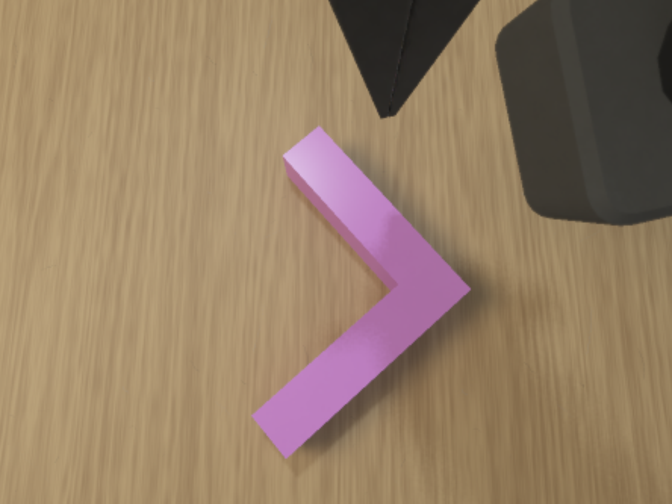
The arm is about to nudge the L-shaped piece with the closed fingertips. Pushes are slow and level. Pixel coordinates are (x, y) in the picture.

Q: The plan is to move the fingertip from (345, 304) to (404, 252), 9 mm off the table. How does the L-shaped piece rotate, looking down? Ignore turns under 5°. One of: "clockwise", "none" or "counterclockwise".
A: none
